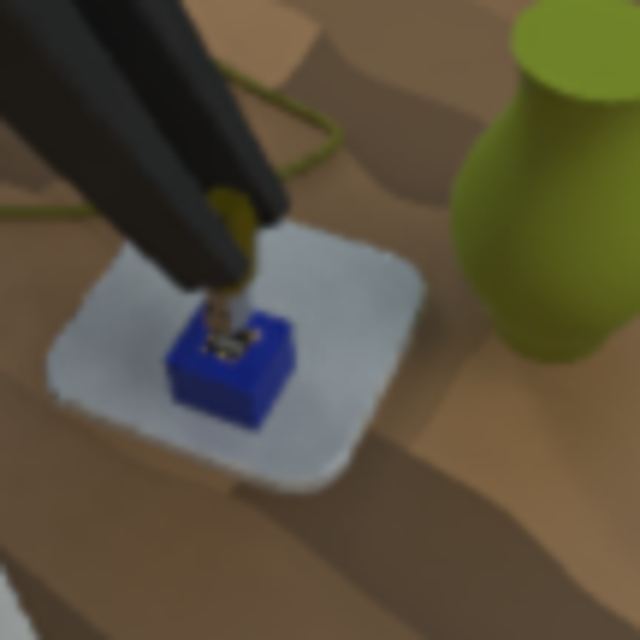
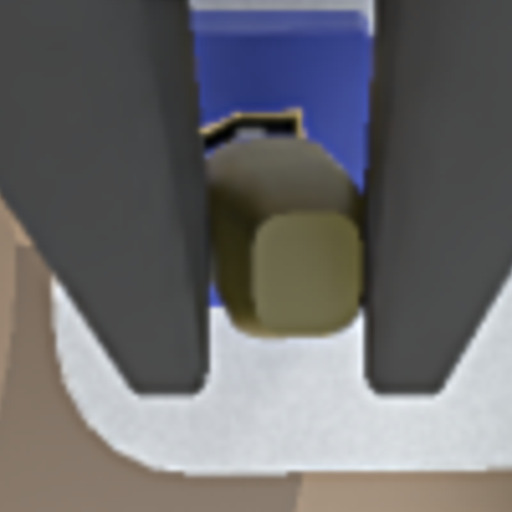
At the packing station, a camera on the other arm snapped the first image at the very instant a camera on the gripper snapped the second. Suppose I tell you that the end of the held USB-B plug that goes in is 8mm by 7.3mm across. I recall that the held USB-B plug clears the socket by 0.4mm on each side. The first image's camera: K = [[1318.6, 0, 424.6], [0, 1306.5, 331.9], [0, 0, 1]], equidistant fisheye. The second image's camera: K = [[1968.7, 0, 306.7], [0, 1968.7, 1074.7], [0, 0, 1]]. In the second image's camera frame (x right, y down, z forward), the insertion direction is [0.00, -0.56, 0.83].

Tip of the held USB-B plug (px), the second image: (249, 189)
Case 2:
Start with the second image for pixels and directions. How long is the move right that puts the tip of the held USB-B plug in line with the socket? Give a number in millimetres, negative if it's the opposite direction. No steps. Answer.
0.0
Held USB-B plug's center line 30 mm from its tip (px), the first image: (224, 206)
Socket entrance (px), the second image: (251, 174)
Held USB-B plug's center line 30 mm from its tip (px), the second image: (304, 270)
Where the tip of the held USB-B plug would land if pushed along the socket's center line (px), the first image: (229, 341)
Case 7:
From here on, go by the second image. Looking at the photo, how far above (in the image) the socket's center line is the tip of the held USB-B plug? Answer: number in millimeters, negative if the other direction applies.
0.0
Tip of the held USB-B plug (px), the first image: (226, 321)
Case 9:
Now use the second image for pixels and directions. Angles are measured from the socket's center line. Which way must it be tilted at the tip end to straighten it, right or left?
right
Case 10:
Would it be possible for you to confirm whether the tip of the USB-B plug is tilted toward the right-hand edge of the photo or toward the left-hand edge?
It is tilted toward the left-hand edge.
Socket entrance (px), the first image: (228, 341)
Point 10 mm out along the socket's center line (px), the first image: (224, 310)
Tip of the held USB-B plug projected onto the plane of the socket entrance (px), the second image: (251, 174)
